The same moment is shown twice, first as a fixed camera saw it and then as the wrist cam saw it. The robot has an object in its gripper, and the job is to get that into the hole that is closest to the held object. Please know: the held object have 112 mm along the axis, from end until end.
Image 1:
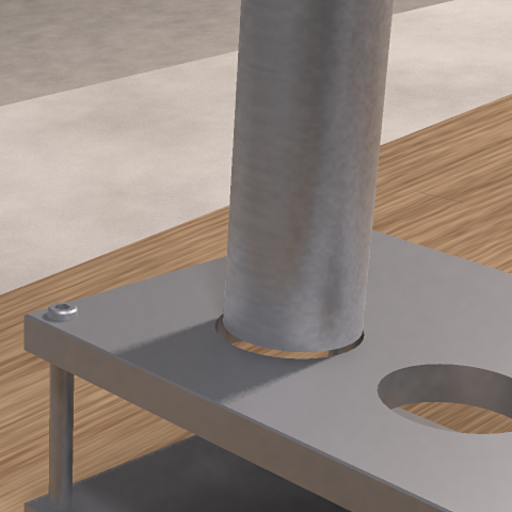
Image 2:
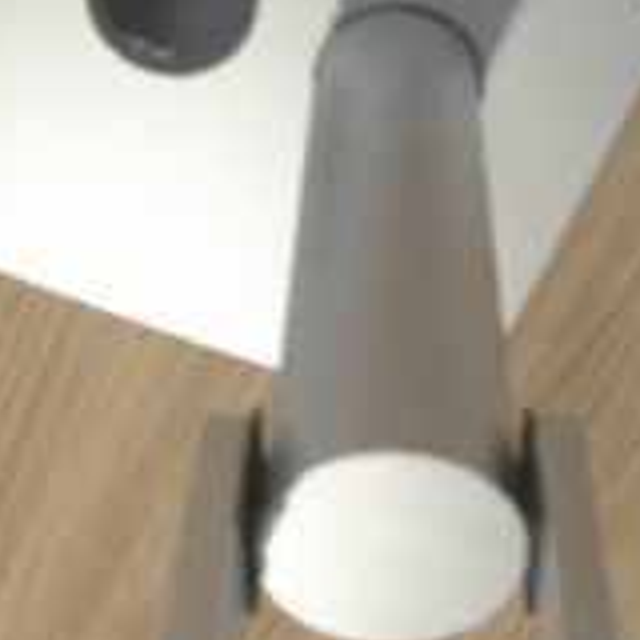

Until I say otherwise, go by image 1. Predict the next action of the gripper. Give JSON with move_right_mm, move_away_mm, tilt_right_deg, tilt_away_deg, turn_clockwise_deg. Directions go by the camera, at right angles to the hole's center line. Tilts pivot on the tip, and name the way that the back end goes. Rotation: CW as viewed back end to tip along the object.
{"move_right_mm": -0.6, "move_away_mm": 0.3, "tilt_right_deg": 0, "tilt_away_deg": 0, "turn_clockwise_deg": 0}
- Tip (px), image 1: (292, 324)
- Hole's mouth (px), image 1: (289, 329)
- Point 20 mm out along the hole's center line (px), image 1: (296, 234)
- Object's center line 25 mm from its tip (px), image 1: (301, 204)
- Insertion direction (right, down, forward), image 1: [-0.04, 0.94, 0.35]
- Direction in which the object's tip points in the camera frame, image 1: [-0.04, 0.94, 0.35]
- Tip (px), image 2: (394, 86)
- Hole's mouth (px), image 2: (398, 83)
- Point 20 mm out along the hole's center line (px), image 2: (398, 138)
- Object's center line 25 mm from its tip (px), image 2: (394, 155)
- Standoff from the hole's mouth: 1.2 mm
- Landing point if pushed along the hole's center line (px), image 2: (394, 83)
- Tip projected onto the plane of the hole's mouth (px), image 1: (292, 329)

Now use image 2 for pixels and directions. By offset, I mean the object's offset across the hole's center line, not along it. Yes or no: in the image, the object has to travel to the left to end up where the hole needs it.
No

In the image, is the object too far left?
Yes
